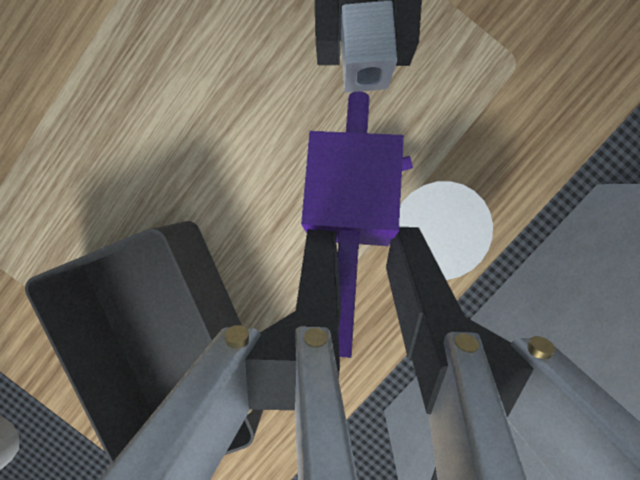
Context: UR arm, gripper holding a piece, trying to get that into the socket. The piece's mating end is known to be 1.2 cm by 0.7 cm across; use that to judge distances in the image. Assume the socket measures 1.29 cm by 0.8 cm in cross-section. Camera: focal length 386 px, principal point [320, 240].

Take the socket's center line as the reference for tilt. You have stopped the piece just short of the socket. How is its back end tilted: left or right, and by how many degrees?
Left, 8°
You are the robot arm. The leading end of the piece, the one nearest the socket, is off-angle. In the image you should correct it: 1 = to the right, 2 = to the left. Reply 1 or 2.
2
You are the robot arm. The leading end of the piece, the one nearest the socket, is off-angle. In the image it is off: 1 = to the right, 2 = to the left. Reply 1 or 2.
1
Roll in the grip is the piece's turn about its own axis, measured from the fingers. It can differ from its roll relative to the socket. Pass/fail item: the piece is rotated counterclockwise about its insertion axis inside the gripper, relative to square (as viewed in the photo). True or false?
True
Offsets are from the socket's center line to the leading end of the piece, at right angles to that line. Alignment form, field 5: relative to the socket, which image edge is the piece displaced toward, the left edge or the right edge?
Left edge
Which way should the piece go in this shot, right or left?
It should go right.
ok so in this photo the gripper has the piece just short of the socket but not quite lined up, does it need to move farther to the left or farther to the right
farther to the right
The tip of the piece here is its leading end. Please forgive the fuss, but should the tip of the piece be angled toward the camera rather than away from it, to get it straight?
Yes
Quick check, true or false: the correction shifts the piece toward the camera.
False
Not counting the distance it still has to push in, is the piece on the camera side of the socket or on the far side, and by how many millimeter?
On the camera side, 3.5 mm.
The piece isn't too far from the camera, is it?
No, it isn't.
